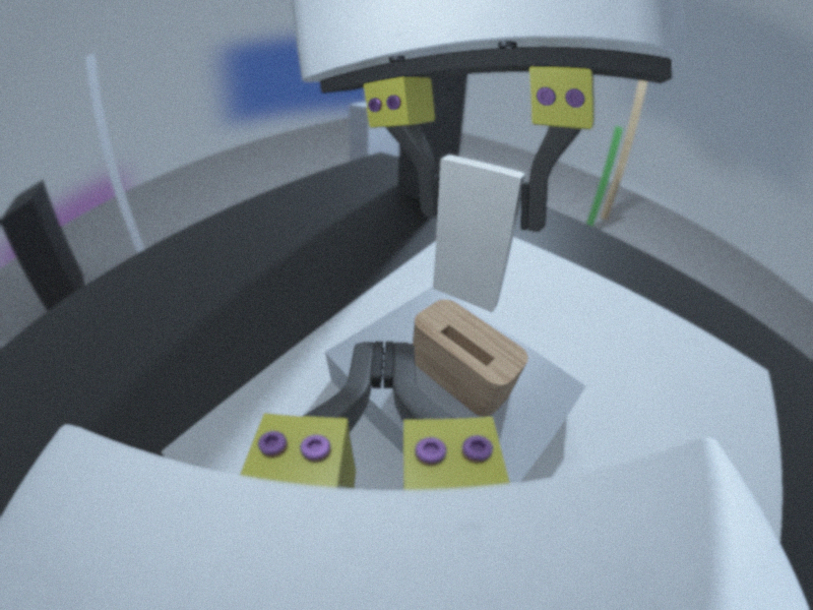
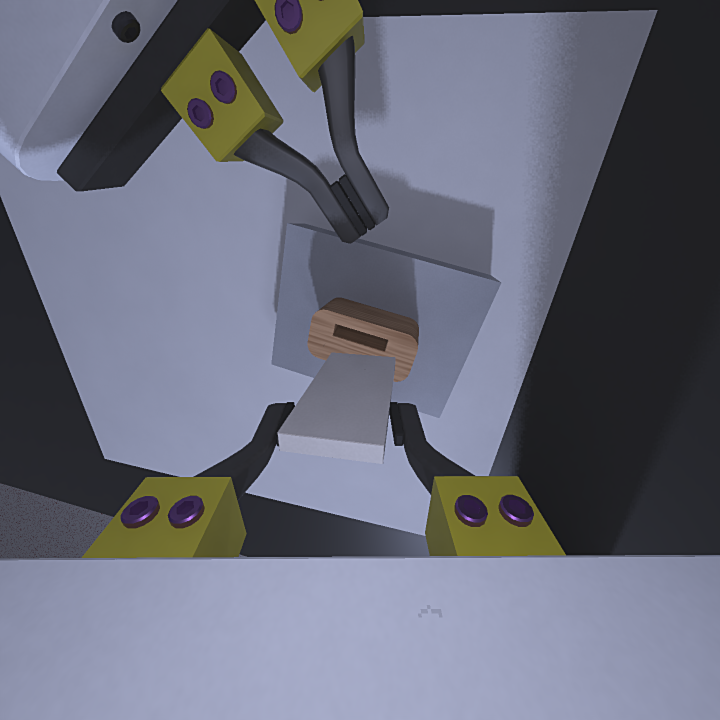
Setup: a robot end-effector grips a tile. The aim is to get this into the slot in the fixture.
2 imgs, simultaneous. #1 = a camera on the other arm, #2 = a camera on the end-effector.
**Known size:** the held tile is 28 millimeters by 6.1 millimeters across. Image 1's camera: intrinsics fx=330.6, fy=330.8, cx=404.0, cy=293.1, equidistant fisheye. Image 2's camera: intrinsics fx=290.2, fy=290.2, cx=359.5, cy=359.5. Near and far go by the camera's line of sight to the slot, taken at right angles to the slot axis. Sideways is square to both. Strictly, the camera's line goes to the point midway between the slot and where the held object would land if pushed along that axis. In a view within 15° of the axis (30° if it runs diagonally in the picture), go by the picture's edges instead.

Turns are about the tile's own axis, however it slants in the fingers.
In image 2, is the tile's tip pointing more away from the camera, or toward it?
Away

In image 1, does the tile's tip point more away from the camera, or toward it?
Away
